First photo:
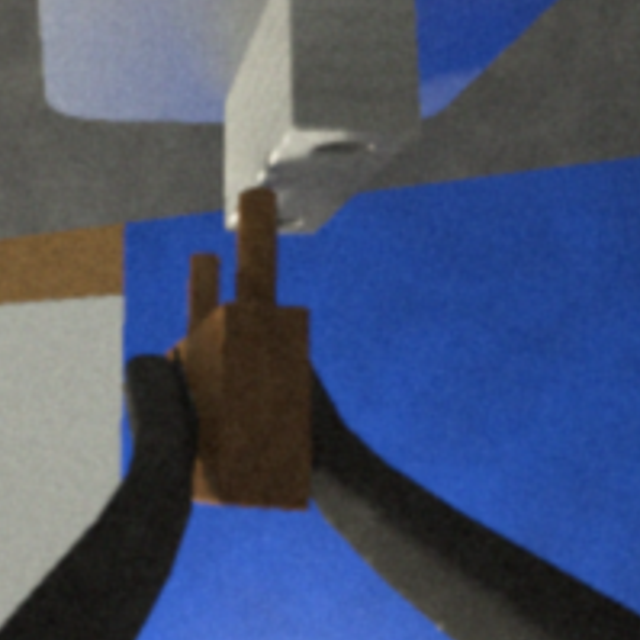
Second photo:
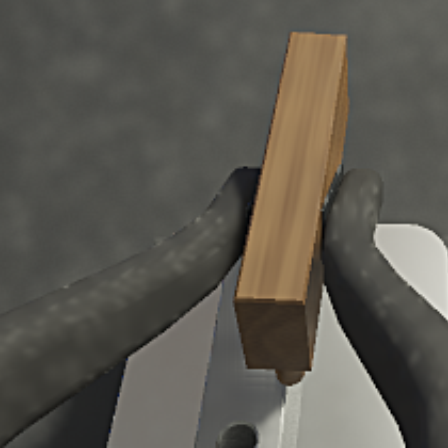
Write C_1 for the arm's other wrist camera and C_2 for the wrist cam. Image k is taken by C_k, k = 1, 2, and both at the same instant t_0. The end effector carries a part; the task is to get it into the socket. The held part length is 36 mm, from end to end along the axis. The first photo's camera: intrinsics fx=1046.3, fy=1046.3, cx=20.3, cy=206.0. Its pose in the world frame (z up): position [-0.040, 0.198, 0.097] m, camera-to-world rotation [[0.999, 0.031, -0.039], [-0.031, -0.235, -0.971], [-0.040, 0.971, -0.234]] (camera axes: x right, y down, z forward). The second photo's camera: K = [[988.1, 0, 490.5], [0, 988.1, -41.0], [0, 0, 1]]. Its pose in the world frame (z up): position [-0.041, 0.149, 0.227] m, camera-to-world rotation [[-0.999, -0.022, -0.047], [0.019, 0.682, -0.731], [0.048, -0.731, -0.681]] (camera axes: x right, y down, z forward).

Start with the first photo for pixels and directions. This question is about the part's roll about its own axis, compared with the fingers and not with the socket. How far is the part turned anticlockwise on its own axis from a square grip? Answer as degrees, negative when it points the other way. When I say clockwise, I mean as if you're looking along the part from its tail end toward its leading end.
0.0
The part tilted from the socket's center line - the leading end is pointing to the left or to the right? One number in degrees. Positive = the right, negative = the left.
1.8
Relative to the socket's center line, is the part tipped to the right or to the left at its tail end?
left
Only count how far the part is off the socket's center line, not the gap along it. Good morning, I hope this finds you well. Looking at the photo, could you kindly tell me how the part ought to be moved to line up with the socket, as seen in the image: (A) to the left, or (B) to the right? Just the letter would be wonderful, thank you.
B
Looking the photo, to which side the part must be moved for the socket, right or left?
Right
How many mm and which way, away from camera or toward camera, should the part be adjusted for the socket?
8 mm toward the camera.
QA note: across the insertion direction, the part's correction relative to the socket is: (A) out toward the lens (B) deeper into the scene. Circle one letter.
A
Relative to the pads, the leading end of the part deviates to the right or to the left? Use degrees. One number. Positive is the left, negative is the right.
-4.3
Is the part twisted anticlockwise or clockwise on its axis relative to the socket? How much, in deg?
clockwise, 2.8 degrees
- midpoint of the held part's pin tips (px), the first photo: [228, 226]
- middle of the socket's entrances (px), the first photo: [306, 191]
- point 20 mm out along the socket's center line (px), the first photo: [310, 348]
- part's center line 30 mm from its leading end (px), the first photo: [222, 451]
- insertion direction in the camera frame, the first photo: [0.04, -0.97, 0.23]
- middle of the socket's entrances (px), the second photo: [253, 331]
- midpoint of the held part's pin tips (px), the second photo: [307, 270]
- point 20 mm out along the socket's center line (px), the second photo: [238, 271]
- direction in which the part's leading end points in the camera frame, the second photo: [-0.08, 0.72, 0.69]
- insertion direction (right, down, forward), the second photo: [-0.05, 0.73, 0.68]
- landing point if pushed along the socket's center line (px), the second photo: [308, 278]
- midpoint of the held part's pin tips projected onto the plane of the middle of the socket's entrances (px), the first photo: [228, 207]
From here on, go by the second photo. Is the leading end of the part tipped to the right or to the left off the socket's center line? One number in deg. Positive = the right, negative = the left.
-1.6
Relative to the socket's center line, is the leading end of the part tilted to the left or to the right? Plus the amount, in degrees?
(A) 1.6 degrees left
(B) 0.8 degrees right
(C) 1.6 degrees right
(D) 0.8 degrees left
A
